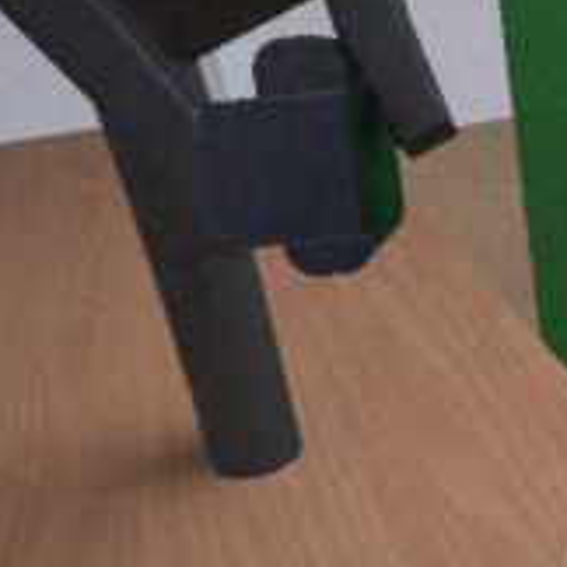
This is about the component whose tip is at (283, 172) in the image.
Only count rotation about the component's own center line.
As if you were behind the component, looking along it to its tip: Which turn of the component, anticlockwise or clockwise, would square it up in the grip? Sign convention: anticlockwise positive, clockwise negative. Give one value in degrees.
-23

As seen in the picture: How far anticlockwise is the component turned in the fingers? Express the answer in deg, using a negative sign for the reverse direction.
-23

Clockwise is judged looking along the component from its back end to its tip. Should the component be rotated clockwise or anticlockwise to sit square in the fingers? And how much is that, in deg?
23° clockwise
